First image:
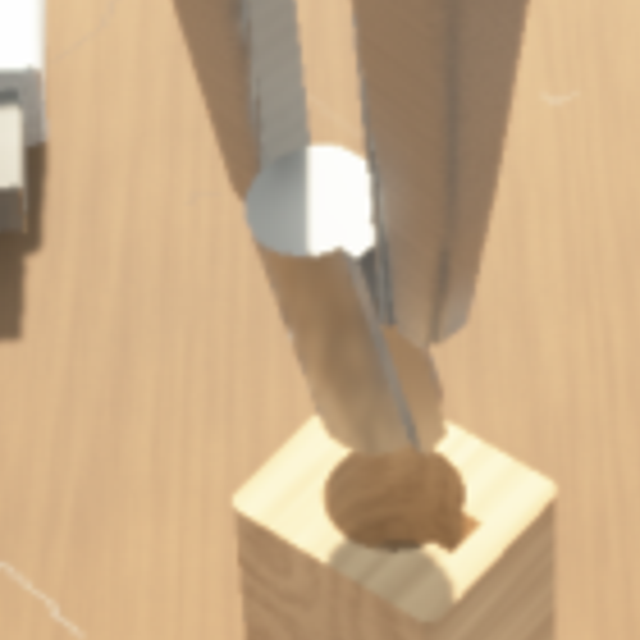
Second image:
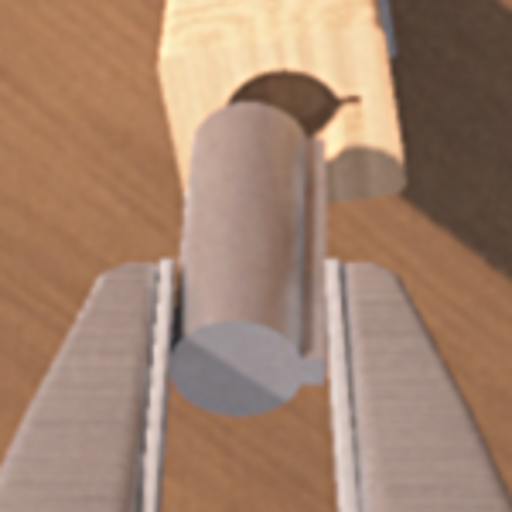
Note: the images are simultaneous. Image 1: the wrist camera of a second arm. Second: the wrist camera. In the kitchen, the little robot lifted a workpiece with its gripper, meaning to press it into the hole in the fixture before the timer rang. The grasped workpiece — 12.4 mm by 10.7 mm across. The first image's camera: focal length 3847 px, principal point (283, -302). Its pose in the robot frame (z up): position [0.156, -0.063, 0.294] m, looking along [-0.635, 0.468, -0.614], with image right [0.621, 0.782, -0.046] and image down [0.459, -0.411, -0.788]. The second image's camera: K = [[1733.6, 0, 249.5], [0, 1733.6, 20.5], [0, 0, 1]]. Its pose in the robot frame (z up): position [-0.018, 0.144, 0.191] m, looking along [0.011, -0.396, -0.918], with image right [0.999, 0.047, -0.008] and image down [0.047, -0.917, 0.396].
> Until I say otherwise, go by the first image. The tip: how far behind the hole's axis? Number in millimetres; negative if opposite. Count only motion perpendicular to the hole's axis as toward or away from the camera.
3.6
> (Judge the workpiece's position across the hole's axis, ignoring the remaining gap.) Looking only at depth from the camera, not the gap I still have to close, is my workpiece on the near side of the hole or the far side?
It's on the far side.
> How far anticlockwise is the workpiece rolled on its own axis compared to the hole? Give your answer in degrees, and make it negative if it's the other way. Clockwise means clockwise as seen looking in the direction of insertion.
-10
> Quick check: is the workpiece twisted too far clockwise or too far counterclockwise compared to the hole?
clockwise
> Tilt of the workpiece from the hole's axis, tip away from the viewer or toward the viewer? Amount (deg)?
away, 6°
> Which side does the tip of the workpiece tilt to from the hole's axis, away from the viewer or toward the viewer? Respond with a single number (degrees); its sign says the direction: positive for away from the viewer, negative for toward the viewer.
6
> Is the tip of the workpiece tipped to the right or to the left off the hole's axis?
right
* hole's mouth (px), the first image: (394, 495)
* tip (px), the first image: (380, 400)
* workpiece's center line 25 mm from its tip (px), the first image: (317, 220)
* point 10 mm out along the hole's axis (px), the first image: (391, 415)
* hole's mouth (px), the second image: (283, 126)
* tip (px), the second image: (249, 148)
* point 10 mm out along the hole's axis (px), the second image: (285, 175)
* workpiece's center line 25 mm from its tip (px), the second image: (237, 345)
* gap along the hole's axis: 7.9 mm
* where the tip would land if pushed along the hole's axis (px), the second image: (250, 110)
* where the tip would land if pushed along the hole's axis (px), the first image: (383, 462)
